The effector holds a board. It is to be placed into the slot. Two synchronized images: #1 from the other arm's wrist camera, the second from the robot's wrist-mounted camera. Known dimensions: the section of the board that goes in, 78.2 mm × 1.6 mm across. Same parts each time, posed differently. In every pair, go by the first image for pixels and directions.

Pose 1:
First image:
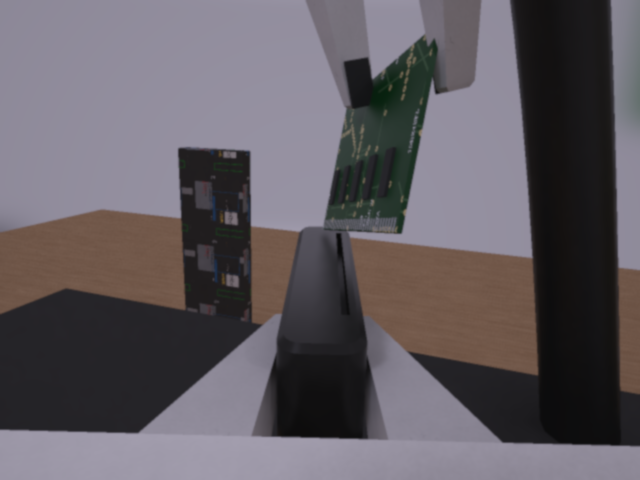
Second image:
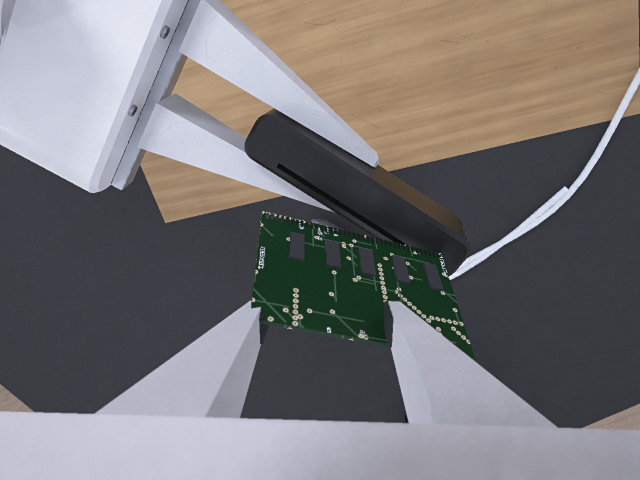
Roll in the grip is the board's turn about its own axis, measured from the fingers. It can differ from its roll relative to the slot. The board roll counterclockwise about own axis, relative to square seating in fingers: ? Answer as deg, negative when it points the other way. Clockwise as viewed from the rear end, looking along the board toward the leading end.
-17
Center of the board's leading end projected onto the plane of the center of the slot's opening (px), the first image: (351, 261)

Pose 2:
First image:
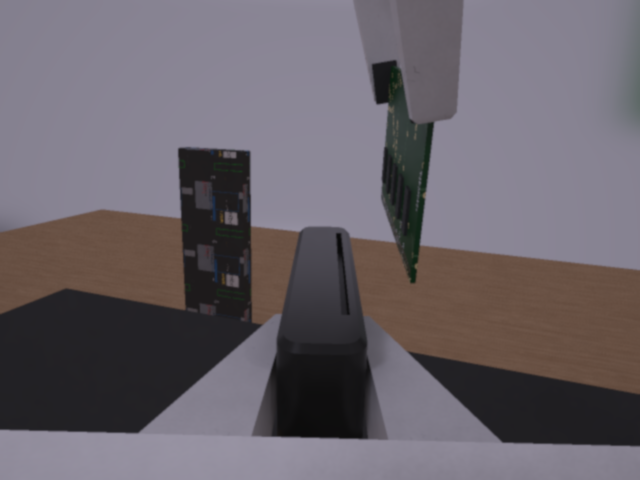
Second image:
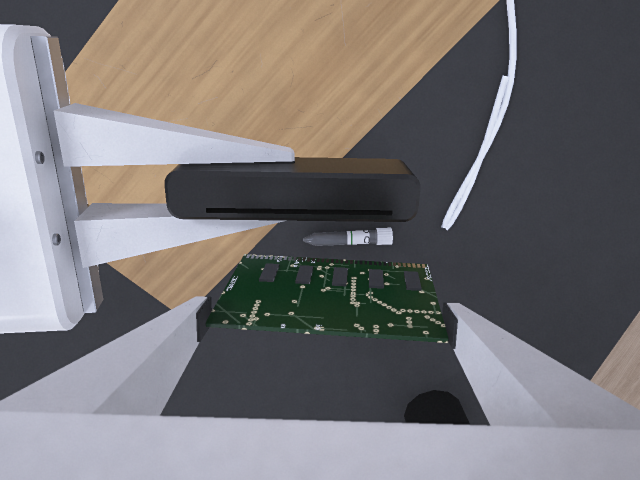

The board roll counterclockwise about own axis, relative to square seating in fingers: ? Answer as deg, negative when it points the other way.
0
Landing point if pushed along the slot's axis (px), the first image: (393, 251)

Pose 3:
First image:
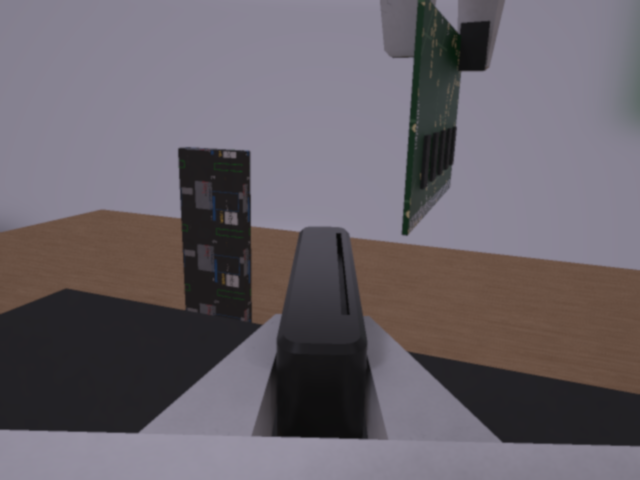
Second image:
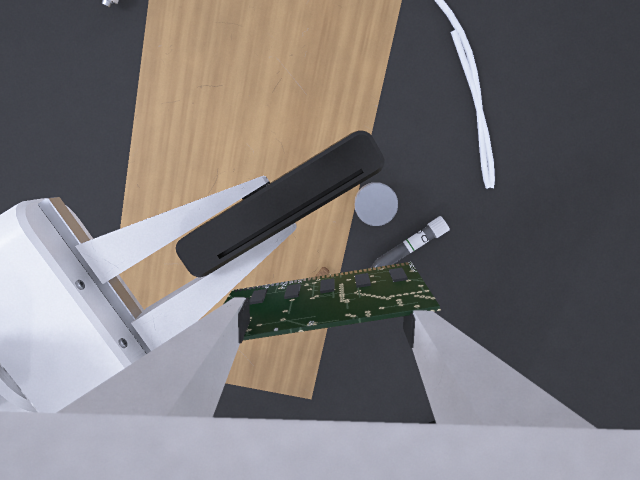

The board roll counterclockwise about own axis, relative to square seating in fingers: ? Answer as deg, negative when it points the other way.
11
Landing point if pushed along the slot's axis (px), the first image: (426, 265)

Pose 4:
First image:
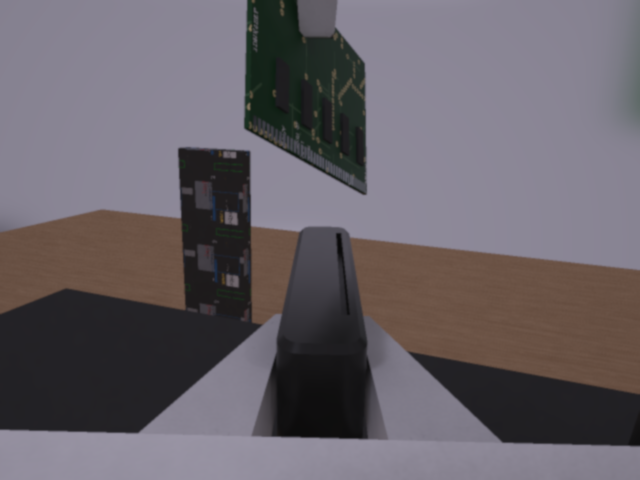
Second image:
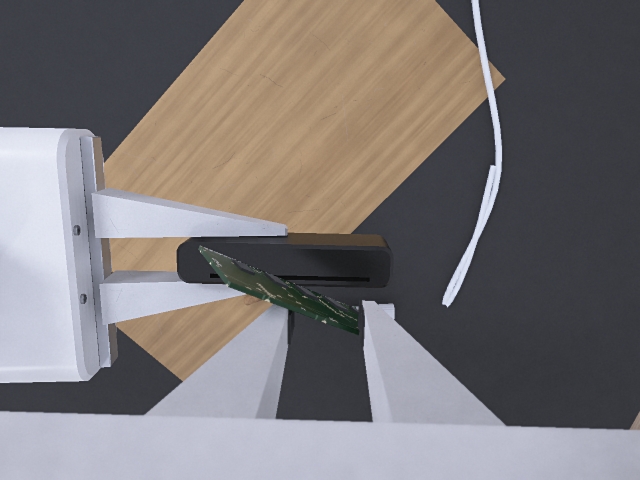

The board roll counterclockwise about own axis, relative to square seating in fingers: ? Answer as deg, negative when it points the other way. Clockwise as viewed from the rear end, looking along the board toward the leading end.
-26
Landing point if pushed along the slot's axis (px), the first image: (317, 263)
